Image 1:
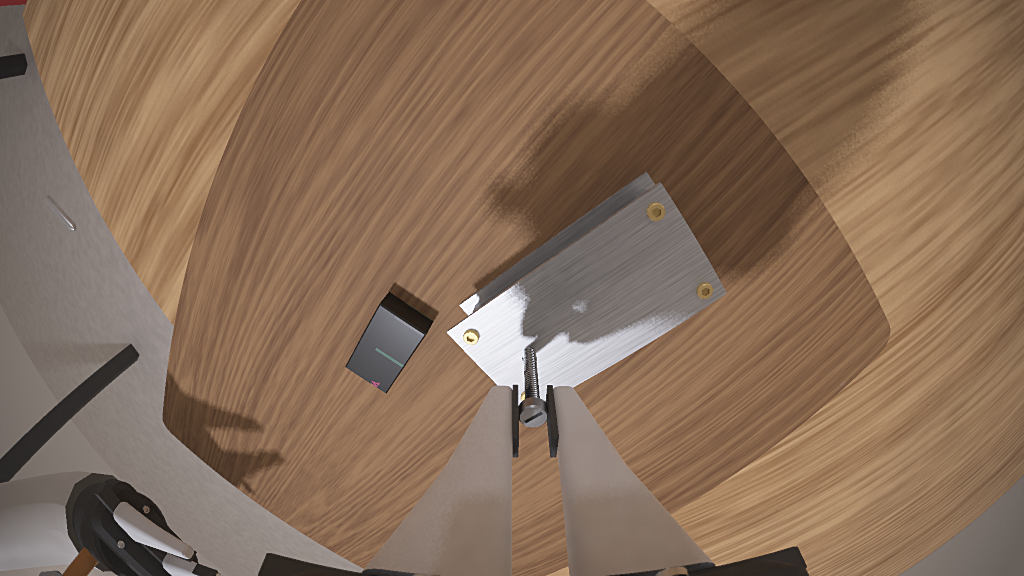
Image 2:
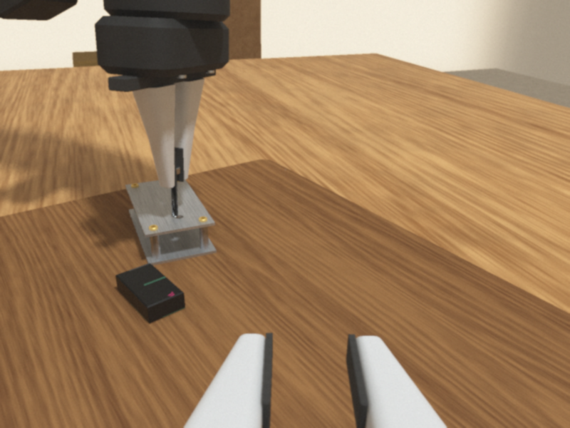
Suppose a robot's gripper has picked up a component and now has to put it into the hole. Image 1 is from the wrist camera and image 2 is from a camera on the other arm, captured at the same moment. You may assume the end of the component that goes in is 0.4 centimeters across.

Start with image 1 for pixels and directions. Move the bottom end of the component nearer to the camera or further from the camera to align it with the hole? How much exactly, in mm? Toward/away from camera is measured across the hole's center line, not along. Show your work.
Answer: Image 1: tip at (529, 351), hole at (529, 358)
Image 2: tip at (175, 215), hole at (179, 216)
Let g be the gap along the axis, d the offset away from image 1's camera, and s the offset to the right in image 1
s ≈ -0.2 mm
In image 1 it looks -2.1 mm out along the axis: 0.57 g + 0.82 d = -2.1
In image 2 it looks 0.9 mm out along the axis: 0.9 g - 0.23 d + 0.37 s = 0.9
Solving: g = 0.4 mm, d = -2.8 mm
Answer: 2.8 mm further
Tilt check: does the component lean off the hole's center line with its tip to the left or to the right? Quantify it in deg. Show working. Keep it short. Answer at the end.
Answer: Tip at (529, 351)
20 mm back along its center line: (532, 393)
If it were straight, that would be at (524, 392)
The difference has a component of 7.5 px to the right
At about 3.76 px/mm, that's 7.5 / 3.76 = 2.0 mm
Its rear end leans asin(2.0 / 20) = 6° that way, so its tip points to the left
Answer: 6° left
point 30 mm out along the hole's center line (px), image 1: (521, 425)
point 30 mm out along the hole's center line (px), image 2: (175, 168)
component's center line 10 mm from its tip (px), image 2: (174, 199)
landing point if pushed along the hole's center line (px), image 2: (175, 216)
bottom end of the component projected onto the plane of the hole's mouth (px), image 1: (529, 351)
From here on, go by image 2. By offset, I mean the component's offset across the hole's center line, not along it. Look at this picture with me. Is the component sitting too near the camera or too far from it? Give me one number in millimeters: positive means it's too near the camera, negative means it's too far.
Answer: -1.3 mm
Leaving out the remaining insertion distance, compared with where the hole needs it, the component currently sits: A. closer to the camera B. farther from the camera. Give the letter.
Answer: B
